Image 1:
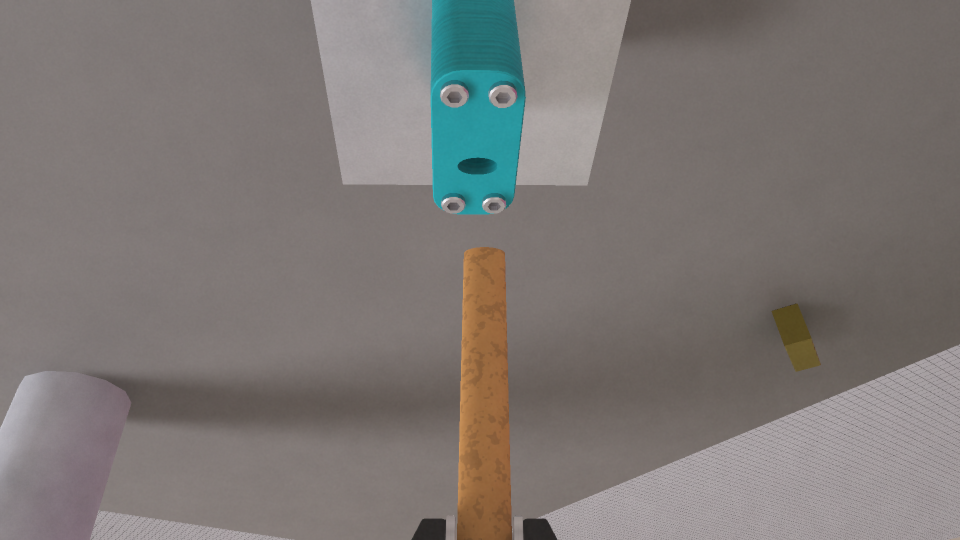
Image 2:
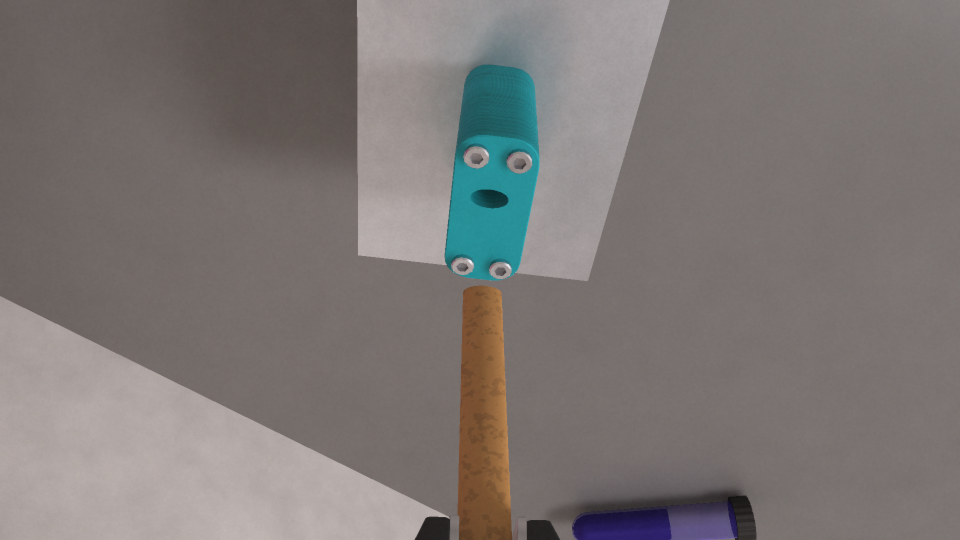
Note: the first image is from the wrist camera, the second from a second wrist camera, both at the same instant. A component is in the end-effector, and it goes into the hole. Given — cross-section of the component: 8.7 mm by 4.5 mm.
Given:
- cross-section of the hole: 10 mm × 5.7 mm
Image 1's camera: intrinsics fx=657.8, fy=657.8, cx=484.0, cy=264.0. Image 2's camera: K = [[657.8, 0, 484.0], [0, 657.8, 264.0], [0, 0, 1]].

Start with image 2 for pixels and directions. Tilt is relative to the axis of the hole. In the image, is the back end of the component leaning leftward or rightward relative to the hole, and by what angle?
Rightward, 2°
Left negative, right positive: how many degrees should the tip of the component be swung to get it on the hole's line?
2°
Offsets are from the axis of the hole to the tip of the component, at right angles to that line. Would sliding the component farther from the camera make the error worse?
Yes
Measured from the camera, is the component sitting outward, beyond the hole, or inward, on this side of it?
Outward
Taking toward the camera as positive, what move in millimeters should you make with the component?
4.6 mm
